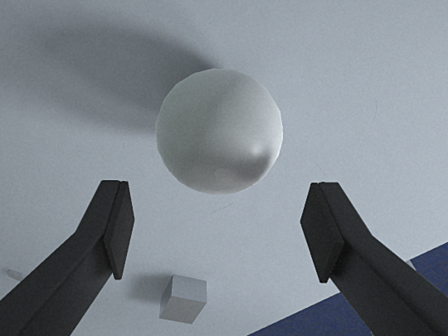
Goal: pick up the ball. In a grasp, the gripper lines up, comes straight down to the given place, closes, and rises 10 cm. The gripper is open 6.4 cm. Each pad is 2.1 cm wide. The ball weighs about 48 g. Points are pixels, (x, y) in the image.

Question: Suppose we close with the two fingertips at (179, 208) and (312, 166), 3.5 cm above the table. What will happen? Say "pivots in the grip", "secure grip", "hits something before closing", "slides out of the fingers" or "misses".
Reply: slides out of the fingers
